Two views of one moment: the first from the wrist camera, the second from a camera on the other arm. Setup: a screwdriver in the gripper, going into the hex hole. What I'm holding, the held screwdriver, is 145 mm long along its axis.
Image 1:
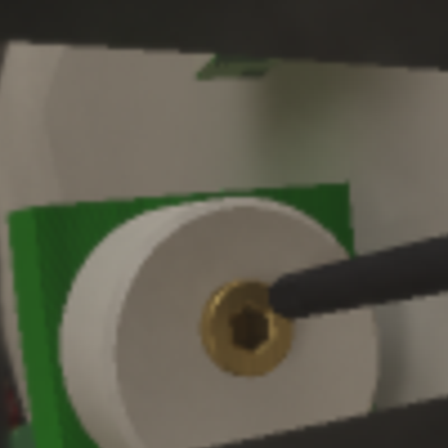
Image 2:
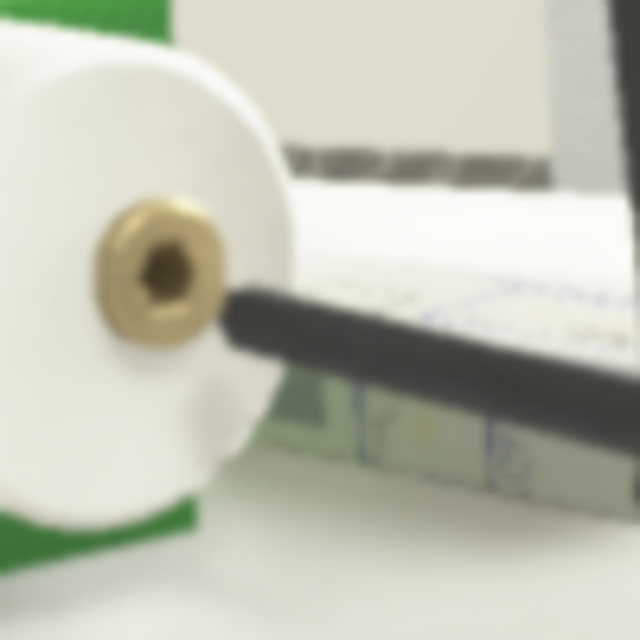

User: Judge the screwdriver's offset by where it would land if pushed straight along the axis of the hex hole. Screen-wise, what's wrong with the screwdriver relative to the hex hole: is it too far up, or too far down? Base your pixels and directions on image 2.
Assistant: It's too far down on the screen.

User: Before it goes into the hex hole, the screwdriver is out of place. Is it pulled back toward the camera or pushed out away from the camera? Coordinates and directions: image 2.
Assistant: Pushed out

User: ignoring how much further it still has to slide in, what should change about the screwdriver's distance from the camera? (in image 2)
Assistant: make it closer

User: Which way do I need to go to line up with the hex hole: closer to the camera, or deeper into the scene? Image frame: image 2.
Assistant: Closer to the camera.

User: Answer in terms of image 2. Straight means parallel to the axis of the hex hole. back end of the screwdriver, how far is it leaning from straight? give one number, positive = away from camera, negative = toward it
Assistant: +6°

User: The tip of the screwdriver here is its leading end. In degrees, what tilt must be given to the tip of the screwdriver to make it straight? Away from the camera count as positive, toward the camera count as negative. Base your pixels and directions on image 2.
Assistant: +6°

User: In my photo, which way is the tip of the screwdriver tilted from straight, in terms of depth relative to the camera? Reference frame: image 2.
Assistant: Toward the camera
